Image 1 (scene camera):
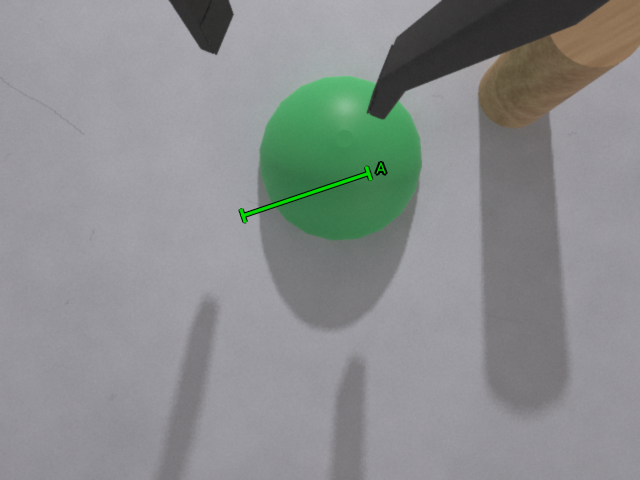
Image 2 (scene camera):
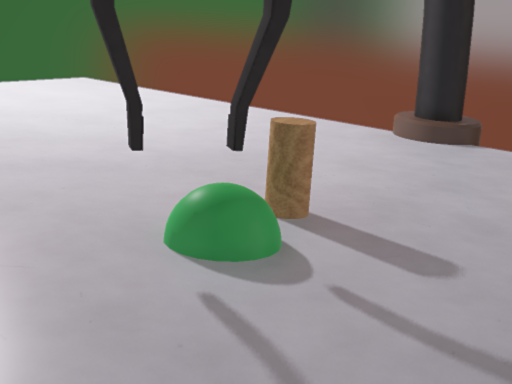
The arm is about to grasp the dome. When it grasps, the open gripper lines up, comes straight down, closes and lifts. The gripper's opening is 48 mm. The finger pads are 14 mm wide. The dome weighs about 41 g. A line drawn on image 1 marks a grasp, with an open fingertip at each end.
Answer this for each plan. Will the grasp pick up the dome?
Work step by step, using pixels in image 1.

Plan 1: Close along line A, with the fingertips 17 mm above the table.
Open fingertips: (243, 215) and (368, 173)
Way in: a finger hits the dome at (367, 146).
Answer: No
